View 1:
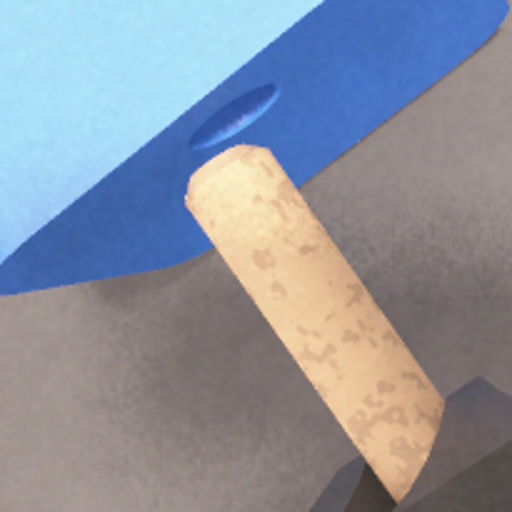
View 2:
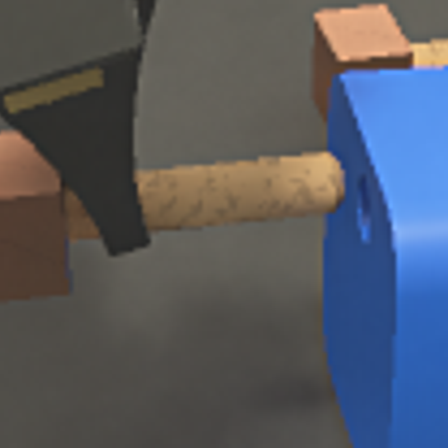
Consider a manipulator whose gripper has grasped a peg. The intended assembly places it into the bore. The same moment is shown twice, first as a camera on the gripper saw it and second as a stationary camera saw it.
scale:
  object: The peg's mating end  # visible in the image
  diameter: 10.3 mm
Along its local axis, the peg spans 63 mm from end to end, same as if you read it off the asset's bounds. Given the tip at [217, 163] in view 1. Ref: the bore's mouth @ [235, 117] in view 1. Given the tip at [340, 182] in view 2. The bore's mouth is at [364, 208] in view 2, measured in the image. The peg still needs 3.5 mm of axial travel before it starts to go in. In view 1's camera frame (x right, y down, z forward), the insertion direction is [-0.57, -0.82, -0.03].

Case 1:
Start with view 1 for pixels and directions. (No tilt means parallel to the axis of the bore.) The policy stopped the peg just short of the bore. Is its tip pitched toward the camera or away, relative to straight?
Its tip is pitched toward the camera.

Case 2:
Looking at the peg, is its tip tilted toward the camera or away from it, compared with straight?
toward

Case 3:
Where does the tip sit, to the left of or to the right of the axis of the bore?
left

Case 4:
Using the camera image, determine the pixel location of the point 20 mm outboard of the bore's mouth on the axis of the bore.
[344, 271]

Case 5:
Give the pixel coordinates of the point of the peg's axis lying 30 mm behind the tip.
[383, 398]

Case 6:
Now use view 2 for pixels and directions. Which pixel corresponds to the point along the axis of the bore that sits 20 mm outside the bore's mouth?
[248, 216]

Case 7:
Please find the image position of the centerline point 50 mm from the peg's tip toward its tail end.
[48, 212]

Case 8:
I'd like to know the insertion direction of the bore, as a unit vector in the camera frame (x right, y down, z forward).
[0.99, -0.07, 0.15]

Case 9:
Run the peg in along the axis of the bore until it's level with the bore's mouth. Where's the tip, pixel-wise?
[361, 180]

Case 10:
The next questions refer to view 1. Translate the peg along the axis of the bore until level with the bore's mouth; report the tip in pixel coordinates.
[198, 134]

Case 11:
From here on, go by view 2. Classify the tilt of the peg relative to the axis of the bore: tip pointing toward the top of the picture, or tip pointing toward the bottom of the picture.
up

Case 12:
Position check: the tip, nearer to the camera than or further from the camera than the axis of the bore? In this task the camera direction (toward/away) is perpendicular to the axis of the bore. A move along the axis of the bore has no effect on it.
further

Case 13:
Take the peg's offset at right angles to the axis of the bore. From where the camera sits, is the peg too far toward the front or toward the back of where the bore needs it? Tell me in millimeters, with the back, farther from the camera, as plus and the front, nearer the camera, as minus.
+1 mm
